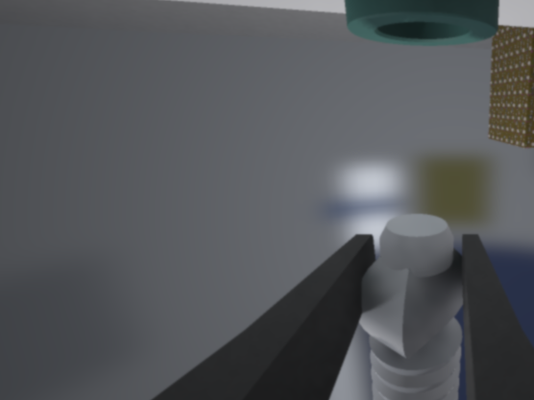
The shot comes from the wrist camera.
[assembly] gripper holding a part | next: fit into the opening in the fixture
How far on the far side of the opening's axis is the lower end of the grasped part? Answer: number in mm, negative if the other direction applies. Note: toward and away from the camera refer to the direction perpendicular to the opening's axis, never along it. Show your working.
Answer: Tip at (417, 224), opening at (424, 33)
Gap along the axis ≈ 54.2 mm
Pushed straight in, it lands at (408, 31)
Its miss has a component of 2.0 px closer to the camera
Scale that way ≈ 0.8 px/mm
Offset = 2.0 / 0.8 = 2.5 mm
=> -2.5
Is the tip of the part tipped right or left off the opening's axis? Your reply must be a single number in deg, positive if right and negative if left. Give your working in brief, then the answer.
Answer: Tip at (417, 224)
50 mm back along its center line: (416, 347)
If it were straight, that would be at (422, 347)
The difference has a component of 6.1 px left
At about 2.68 px/mm, that's 6.1 / 2.68 = 2.3 mm
Its rear end leans asin(2.3 / 50) = 3° that way, so its tip points right
=> 3
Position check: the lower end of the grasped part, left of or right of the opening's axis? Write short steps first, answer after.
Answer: Tip at (417, 224), opening at (424, 33)
Gap along the axis ≈ 54.2 mm
Pushed straight in, it lands at (408, 31)
Its miss has a component of 15.5 px left
Scale that way ≈ 3.8 px/mm
Offset = 15.5 / 3.8 = 4.1 mm
=> left
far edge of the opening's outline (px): (423, 41)
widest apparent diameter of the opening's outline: 92 px
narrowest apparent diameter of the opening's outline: 19 px
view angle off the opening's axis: 80°
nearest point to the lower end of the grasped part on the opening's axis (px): (429, 221)
